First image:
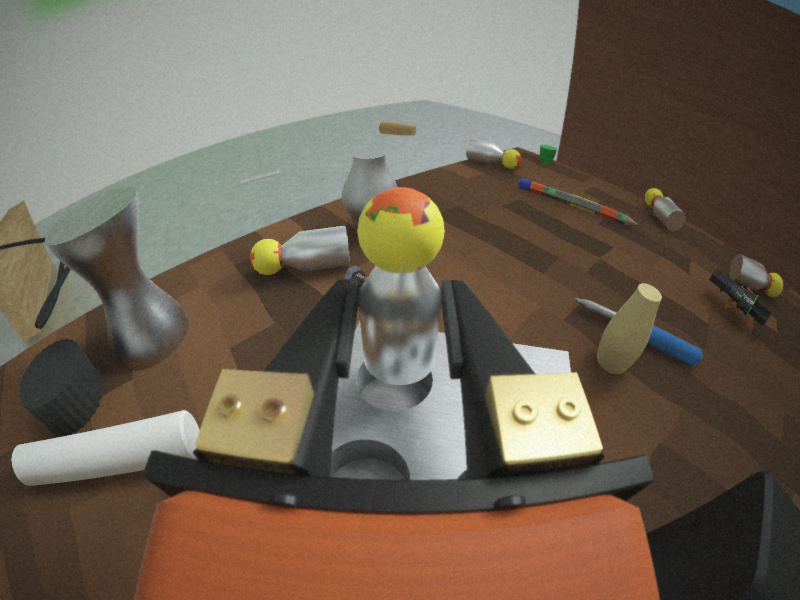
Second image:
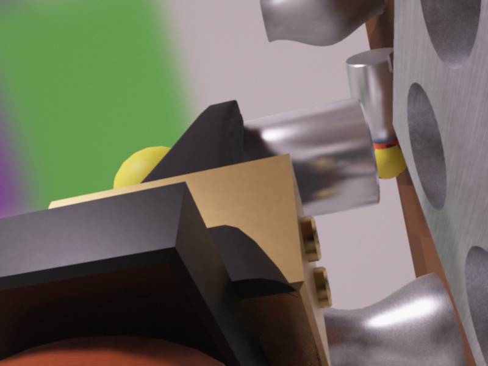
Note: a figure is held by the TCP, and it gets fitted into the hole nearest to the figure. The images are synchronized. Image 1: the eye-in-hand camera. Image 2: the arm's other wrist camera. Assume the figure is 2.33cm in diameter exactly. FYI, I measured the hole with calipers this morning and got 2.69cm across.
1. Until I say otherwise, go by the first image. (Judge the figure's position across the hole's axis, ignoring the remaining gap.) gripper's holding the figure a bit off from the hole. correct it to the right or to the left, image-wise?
to the left
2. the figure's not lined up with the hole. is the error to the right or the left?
to the right
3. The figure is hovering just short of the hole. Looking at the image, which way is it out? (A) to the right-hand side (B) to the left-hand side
A
